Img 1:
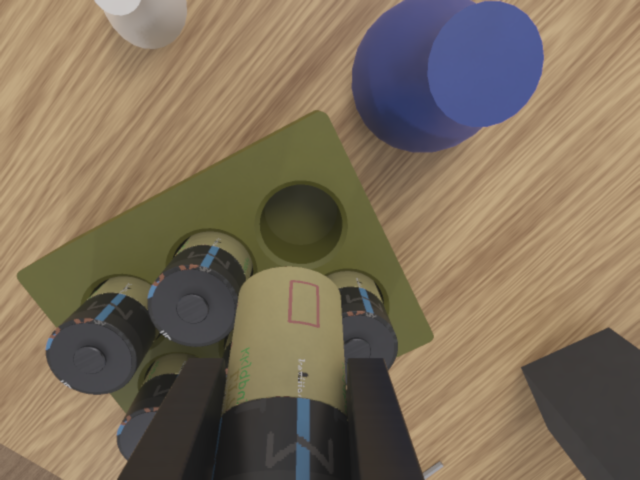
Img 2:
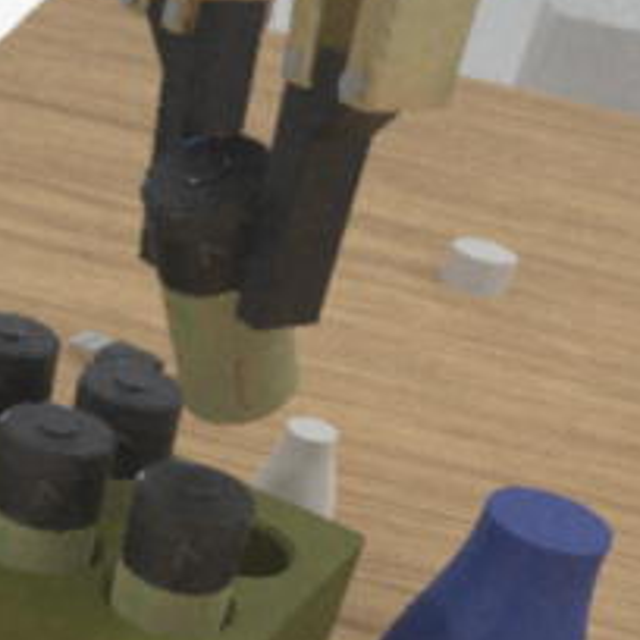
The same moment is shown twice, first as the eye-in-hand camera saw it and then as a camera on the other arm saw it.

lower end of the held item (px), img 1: (290, 298)
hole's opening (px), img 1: (301, 226)
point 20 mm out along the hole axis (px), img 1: (301, 245)
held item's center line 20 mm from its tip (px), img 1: (287, 370)
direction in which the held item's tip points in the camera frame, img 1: [-0.02, -0.71, 0.71]
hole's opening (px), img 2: (233, 542)
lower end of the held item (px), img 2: (241, 386)
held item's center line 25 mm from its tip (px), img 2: (224, 287)
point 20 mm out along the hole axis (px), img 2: (255, 466)
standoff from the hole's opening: 38.5 mm
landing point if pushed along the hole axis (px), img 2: (199, 540)
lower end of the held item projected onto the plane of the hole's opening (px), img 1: (292, 249)

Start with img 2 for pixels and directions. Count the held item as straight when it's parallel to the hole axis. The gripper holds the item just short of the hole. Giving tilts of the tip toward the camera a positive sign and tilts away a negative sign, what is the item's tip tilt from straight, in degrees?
-19°

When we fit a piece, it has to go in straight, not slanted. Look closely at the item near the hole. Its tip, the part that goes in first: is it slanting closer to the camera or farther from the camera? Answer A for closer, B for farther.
B

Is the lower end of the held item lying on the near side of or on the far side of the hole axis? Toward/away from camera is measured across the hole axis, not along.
near side

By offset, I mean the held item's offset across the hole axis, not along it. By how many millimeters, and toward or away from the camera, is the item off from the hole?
3.5 mm toward the camera.

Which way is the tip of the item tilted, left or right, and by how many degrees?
Right, 20 degrees

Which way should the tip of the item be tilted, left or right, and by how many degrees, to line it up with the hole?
Left, 20 degrees

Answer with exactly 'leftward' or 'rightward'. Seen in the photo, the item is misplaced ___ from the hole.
leftward

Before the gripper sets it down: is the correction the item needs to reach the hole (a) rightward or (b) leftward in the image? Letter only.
a

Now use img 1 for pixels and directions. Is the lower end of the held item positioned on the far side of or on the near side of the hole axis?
far side
